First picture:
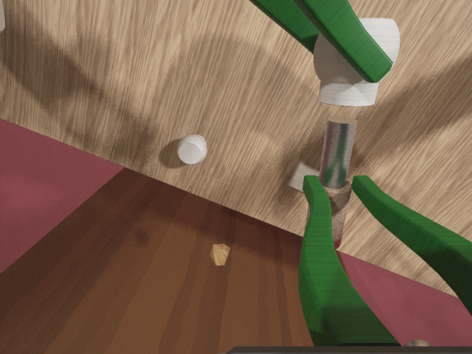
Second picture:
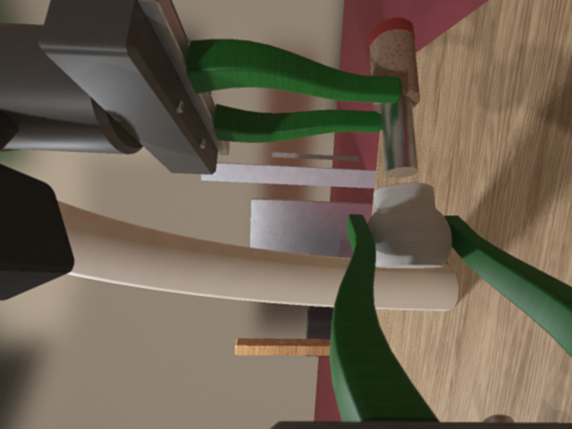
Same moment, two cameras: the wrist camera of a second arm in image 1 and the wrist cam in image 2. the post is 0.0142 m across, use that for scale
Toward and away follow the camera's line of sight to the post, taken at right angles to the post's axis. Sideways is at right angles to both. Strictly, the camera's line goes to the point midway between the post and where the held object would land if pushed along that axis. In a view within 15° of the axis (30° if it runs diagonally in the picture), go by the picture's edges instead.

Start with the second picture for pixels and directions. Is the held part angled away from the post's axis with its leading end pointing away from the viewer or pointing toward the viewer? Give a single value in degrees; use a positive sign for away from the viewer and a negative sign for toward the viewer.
0.0
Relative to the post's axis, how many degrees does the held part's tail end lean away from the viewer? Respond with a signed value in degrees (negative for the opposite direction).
0.0
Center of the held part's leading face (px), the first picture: [345, 101]
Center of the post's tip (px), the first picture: [342, 120]
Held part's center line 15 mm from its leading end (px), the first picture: [351, 68]
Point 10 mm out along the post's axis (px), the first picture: [345, 99]
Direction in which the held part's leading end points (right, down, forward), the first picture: [0.00, 0.90, 0.43]
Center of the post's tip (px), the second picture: [401, 172]
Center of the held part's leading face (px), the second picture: [402, 191]
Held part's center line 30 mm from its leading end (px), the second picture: [407, 259]
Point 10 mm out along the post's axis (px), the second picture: [402, 194]
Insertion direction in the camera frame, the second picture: [0.01, -0.97, 0.23]
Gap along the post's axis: 9 mm
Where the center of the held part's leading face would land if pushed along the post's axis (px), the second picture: [401, 172]
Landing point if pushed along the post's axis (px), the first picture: [342, 120]
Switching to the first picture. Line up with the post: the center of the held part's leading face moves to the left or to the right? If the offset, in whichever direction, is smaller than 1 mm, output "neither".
neither
